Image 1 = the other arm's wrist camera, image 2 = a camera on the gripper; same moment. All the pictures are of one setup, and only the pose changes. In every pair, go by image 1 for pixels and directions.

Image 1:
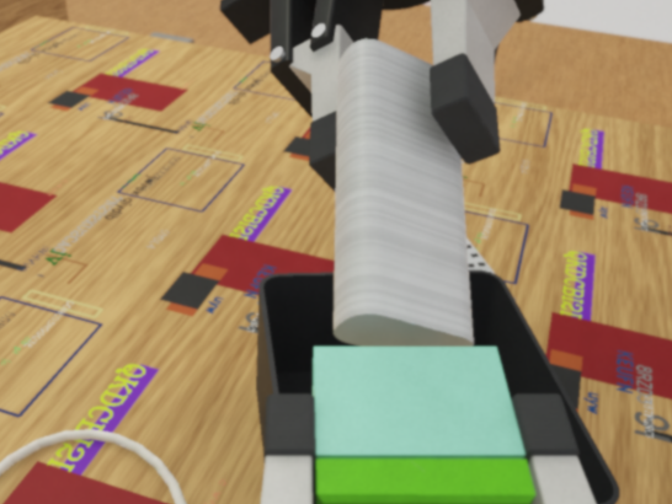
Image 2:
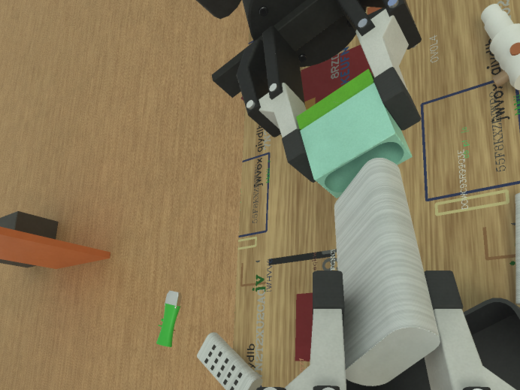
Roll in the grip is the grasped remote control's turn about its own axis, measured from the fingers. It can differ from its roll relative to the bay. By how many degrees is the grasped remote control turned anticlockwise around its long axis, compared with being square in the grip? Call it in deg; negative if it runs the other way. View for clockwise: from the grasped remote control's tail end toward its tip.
-29

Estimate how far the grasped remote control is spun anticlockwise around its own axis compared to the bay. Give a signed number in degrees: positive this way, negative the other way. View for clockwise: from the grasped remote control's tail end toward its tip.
+27

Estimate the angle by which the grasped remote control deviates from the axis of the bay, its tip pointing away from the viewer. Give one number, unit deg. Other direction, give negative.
+20

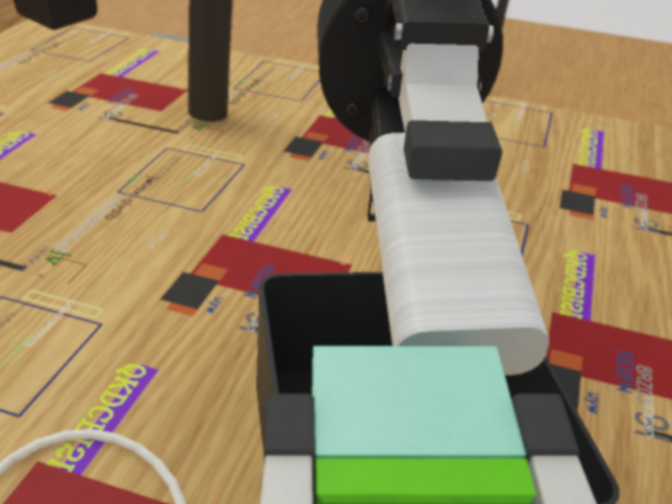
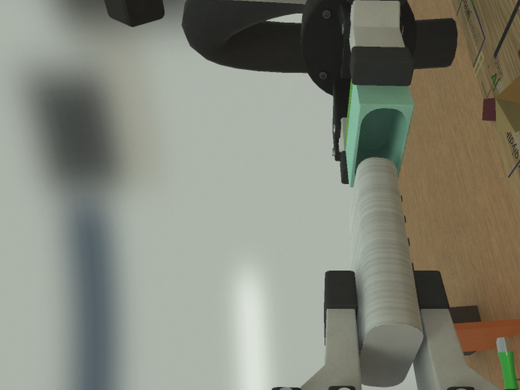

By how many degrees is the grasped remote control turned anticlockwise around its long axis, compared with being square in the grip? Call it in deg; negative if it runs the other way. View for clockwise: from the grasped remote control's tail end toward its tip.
-5

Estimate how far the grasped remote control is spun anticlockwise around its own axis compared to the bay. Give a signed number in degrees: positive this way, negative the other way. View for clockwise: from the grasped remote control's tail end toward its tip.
-2

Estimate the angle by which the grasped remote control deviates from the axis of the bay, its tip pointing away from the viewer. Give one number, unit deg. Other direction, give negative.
+3

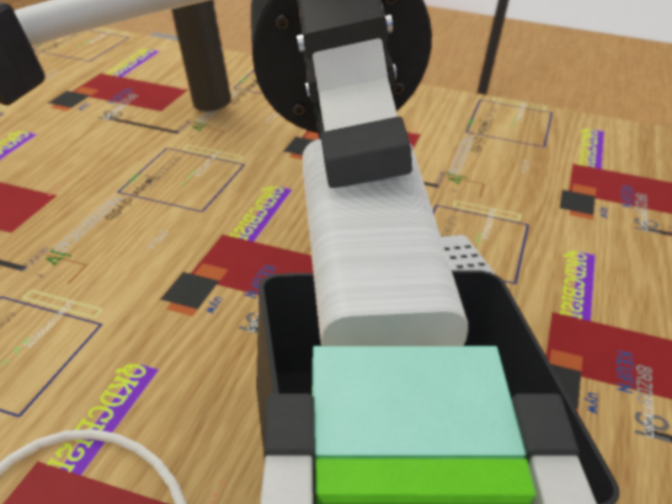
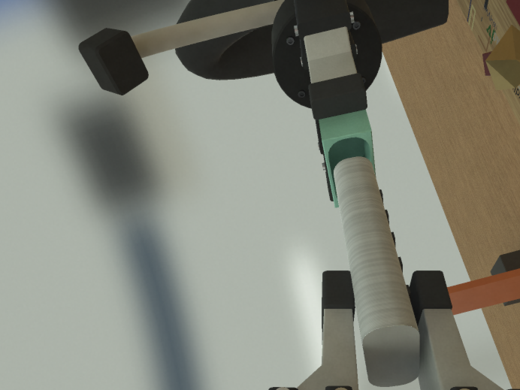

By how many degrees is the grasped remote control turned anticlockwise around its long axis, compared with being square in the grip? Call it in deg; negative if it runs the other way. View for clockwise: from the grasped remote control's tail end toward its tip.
+10

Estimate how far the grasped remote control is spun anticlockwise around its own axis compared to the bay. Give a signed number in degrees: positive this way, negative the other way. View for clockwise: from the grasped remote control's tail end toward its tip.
-1
